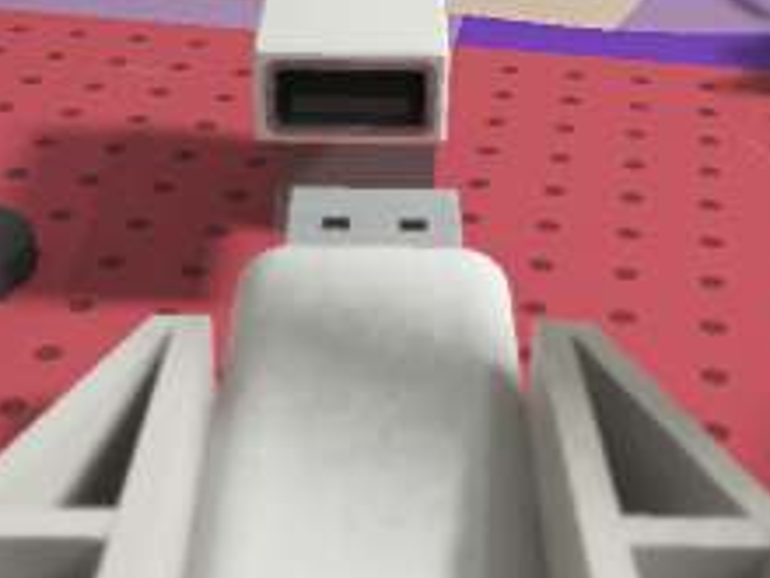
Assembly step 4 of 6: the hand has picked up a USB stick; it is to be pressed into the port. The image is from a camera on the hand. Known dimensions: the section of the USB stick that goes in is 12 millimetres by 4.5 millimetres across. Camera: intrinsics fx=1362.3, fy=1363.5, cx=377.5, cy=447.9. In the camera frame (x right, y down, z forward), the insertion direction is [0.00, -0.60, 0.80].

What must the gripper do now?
Shift the USB stick 2.1 mm left and 2.3 mm closer to the camera. Then guide it straight in.
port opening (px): [350, 98]
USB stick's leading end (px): [374, 215]
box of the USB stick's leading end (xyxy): [290, 185, 458, 244]
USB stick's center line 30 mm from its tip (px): [370, 468]
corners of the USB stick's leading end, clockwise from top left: [290, 185], [458, 188], [454, 244], [292, 241]
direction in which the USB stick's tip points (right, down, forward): [0.00, -0.60, 0.80]
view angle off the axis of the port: 23°
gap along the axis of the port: 15.7 mm
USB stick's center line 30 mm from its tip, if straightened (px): [370, 469]
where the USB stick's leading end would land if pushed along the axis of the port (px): [375, 125]
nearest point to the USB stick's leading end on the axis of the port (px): [346, 185]
